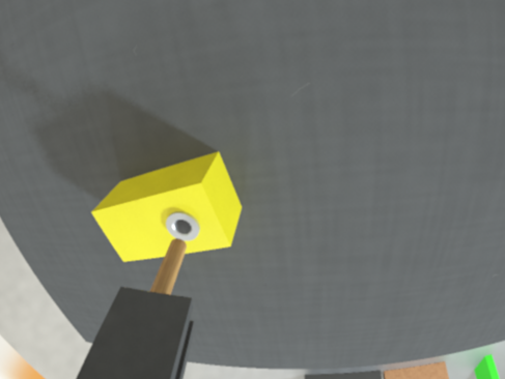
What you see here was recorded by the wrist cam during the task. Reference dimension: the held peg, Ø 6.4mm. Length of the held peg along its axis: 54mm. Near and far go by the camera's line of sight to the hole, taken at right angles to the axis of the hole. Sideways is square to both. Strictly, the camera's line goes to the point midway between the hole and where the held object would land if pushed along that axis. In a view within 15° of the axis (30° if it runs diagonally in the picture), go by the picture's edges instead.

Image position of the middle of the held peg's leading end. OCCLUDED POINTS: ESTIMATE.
[178, 244]
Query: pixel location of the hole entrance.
[182, 227]
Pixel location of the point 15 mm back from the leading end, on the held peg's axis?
[168, 271]
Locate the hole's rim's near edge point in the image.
[185, 221]
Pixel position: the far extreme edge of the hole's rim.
[179, 233]
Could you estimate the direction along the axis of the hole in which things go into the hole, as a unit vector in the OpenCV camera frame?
[0.19, -0.50, 0.85]
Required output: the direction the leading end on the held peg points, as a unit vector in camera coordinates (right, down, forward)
[0.11, -0.47, 0.88]
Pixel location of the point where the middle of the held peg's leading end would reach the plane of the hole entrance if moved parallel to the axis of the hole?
[186, 228]
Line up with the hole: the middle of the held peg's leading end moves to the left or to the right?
Left
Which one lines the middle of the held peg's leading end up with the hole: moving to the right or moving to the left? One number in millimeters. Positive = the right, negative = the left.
-2
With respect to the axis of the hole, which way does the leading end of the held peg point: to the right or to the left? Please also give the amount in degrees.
3° left
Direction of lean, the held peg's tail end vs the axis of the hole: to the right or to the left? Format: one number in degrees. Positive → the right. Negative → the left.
3
